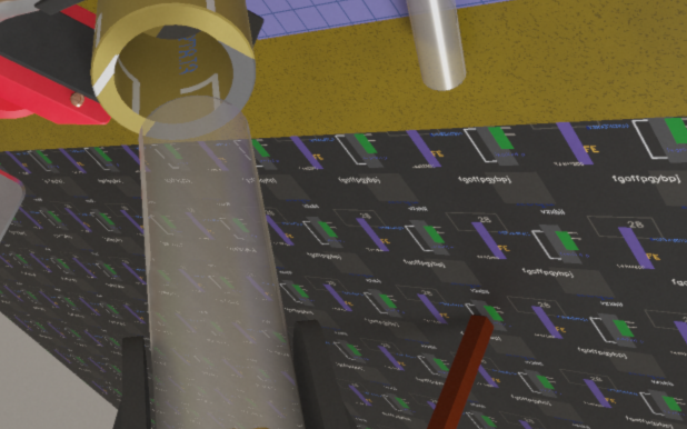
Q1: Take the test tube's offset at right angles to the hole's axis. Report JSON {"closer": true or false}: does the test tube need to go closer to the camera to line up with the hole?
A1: {"closer": true}

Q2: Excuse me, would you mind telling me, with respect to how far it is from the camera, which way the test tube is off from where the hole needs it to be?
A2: Too far from the camera

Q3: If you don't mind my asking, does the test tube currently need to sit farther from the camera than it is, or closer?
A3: closer

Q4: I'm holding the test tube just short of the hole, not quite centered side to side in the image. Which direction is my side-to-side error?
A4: Rightward.

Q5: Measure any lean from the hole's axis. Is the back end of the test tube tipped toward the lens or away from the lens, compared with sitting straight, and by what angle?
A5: Away from the lens, 6°

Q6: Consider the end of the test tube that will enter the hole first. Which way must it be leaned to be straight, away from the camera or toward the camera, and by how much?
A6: Away from the camera, 6°

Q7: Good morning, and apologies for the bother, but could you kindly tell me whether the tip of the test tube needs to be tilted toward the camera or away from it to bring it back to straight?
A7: Away

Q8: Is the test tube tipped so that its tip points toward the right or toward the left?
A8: Its tip points toward the left.

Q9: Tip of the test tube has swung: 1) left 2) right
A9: 1
